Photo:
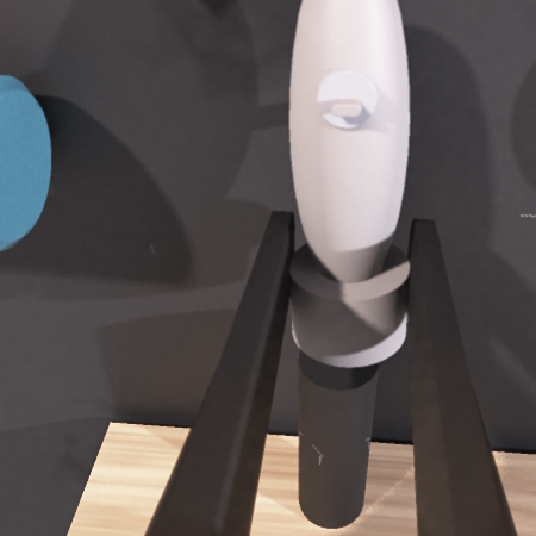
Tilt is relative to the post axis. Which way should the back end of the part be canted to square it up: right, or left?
It should be canted right.
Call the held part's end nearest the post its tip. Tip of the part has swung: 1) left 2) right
2
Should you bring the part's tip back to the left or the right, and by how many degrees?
The left, 3°
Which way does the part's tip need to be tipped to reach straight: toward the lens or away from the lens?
Away from the lens, by 6°.
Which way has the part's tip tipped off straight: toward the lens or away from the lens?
Toward the lens, by 6°.
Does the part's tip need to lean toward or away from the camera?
It needs to lean away from the camera.
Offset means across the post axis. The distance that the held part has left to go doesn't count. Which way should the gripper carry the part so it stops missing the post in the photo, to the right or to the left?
It should carry it to the left.
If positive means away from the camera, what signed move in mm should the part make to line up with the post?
+2.9 mm
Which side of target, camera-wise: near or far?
Near.
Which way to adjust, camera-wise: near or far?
Far.
